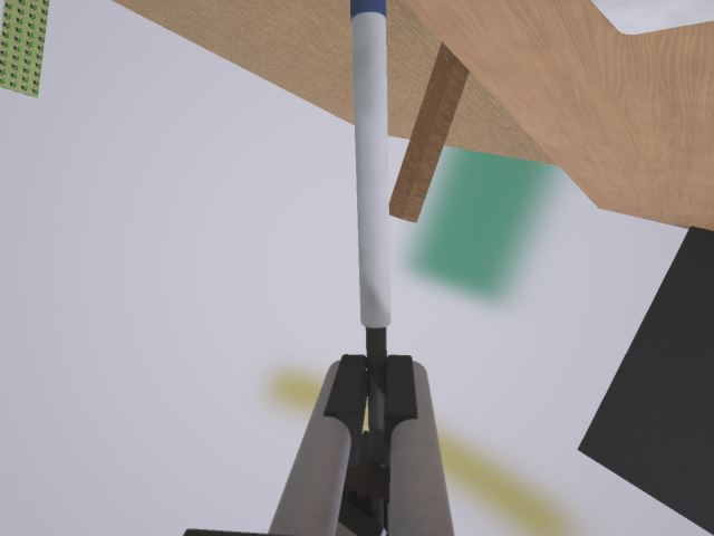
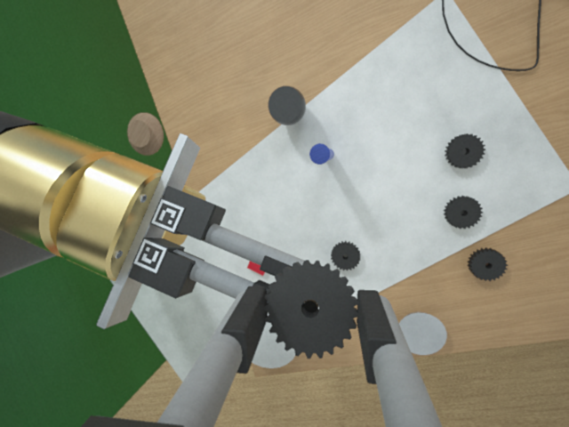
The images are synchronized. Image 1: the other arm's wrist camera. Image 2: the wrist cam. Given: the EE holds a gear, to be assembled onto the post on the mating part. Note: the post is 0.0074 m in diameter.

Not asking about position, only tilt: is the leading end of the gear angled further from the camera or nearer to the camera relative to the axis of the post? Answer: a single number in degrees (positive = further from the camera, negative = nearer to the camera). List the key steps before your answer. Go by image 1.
Leading end at (385, 460)
10 mm back along its center line: (385, 483)
If it were straight, that would be at (385, 483)
The difference has a component of 0.0 px nearer to the camera
At about 1.94 px/mm, that's 0.0 / 1.94 = 0.0 mm
Its tail end leans asin(0.0 / 10) = 0° that way
So: 0
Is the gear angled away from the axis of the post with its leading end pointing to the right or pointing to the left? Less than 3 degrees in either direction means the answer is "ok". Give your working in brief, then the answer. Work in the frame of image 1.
Leading end at (385, 460)
10 mm back along its center line: (385, 483)
If it were straight, that would be at (385, 483)
The difference has a component of 0.0 px to the left
At about 2.63 px/mm, that's 0.0 / 2.63 = 0.0 mm
Its tail end leans asin(0.0 / 10) = 0° that way
So: ok
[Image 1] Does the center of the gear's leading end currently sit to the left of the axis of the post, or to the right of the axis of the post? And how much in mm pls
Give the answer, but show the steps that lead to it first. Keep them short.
Leading end at (385, 460), post at (379, 457)
Gap along the axis ≈ 1.1 mm
Pushed straight on, it lands at (385, 457)
Its miss has a component of 5.9 px to the right
Scale that way ≈ 2.65 px/mm
Offset = 5.9 / 2.65 = 2.2 mm
So: Right, 2.2 mm
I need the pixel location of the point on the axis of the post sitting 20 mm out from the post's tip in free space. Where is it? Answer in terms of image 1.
(380, 503)
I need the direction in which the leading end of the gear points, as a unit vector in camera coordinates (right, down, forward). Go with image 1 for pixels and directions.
[-0.03, -0.99, -0.16]
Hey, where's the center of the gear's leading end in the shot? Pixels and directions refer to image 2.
(311, 304)
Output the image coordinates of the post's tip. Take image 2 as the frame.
(310, 308)
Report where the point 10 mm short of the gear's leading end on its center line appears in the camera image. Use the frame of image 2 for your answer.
(310, 307)
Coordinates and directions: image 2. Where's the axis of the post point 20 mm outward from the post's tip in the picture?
(307, 317)
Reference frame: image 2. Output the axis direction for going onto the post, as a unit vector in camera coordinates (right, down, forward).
[0.15, 0.13, 0.98]
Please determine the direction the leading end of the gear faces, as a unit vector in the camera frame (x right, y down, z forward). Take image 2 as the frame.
[0.15, 0.13, 0.98]
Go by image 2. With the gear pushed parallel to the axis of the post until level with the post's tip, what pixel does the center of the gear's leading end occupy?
(311, 303)
